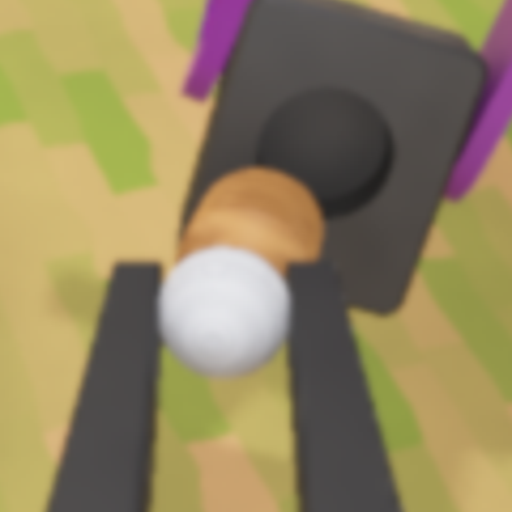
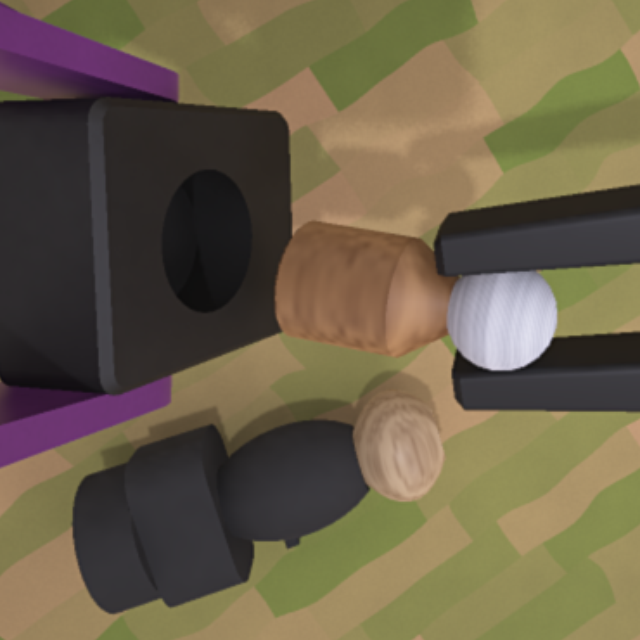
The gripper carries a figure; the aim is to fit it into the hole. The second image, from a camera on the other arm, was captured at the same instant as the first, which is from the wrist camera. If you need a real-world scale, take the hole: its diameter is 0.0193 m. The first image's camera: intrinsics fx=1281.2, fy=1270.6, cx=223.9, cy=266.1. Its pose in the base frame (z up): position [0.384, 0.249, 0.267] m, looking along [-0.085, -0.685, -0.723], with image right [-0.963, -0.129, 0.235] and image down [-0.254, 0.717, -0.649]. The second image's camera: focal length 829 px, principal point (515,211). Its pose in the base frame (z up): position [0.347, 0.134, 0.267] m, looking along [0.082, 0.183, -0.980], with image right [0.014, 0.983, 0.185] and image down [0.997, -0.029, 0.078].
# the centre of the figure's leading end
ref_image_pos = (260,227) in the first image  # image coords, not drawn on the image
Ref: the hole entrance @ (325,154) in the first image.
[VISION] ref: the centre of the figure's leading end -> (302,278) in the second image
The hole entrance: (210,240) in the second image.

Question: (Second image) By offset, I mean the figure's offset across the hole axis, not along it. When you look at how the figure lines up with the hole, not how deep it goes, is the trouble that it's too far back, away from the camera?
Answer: Yes

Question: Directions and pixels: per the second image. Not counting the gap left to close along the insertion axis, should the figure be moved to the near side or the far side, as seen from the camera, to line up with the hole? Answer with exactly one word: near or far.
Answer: near

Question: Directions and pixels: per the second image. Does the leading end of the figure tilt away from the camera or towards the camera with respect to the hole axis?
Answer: Towards

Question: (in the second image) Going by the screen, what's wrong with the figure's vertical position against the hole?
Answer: It's low

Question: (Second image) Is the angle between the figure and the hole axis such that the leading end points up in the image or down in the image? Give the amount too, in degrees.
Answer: Up, 8°

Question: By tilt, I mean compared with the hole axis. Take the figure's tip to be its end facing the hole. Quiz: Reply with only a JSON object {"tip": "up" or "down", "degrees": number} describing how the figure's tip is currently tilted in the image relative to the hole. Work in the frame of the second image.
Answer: {"tip": "up", "degrees": 8}
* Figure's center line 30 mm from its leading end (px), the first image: (224,313)
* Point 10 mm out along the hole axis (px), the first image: (330,174)
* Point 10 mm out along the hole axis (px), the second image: (276,242)
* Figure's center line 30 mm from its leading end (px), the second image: (501,314)
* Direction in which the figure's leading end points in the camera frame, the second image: [-0.97, -0.15, 0.21]
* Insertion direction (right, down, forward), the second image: [-0.96, -0.01, 0.28]
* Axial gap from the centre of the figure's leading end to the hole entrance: 7 mm
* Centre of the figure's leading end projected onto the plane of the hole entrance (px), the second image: (257,276)
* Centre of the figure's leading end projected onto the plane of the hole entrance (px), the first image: (259,211)

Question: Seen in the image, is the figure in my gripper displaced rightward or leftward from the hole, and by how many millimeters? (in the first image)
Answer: Leftward, 10 mm

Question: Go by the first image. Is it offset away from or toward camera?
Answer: Away

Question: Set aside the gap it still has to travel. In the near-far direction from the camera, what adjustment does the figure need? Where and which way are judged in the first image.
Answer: Move it nearer the camera.
